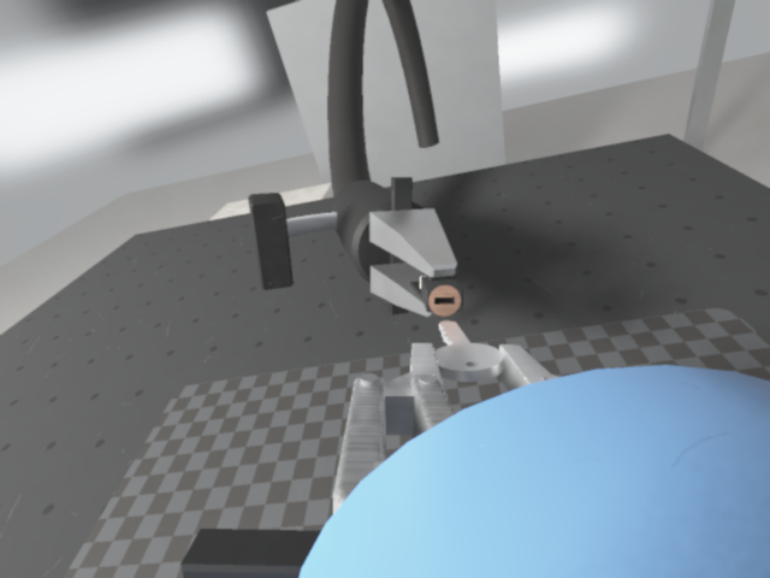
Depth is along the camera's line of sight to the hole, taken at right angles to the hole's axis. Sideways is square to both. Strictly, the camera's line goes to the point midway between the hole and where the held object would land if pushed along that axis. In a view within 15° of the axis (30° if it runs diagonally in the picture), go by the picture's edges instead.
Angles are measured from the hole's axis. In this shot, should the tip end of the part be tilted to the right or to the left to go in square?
It should be tilted to the right.
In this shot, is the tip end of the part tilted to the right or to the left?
It's tilted to the left.
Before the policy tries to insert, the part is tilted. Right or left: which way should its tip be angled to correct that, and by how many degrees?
Right, 2.8 degrees
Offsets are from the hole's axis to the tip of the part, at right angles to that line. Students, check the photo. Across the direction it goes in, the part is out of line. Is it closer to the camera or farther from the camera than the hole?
Farther
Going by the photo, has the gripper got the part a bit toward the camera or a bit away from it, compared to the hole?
A bit away from the camera, 5.9 mm.
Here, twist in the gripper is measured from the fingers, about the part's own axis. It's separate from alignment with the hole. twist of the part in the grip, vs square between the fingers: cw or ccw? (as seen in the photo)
ccw
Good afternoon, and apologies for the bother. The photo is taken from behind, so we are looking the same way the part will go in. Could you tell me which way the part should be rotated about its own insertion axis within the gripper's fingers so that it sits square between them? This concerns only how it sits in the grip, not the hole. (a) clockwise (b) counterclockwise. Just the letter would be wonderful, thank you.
a
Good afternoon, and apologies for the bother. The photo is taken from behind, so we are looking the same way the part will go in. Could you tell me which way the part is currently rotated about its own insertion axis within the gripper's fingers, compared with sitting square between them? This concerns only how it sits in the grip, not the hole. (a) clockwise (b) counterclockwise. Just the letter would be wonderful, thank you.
b
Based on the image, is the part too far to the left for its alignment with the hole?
Yes
